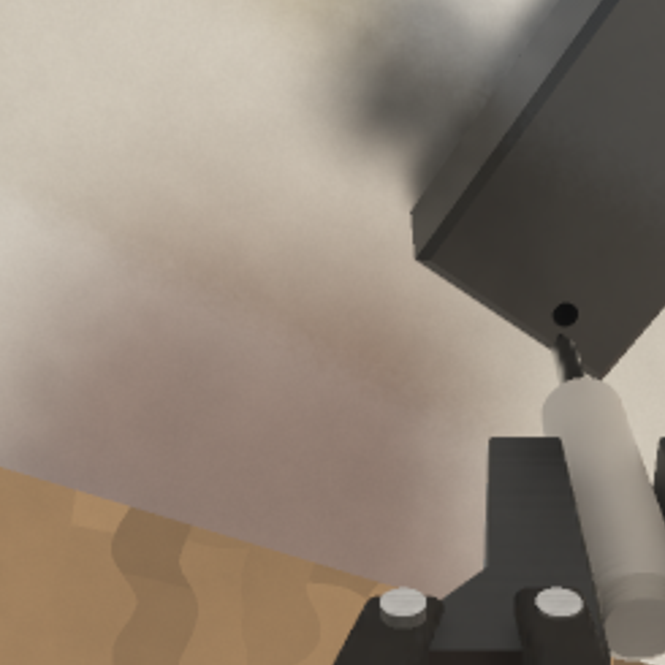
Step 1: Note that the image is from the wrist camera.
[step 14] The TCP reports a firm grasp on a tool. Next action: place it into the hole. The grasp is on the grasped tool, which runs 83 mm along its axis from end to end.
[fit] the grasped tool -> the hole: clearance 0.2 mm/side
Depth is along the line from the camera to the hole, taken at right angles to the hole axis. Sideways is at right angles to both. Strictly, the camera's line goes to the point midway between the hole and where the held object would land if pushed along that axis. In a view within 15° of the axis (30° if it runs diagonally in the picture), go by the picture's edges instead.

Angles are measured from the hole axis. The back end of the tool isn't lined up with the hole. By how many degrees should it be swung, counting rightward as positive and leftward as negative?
+1.9°
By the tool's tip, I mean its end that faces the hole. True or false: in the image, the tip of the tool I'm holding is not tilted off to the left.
True
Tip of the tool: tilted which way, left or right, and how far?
1.9° to the right
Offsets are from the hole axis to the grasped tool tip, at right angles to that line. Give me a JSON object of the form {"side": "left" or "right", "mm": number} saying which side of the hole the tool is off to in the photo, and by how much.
{"side": "left", "mm": 2}
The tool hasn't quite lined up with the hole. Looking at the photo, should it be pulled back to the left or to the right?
It should be pulled back to the right.
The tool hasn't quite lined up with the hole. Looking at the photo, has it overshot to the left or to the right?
It has overshot to the left.
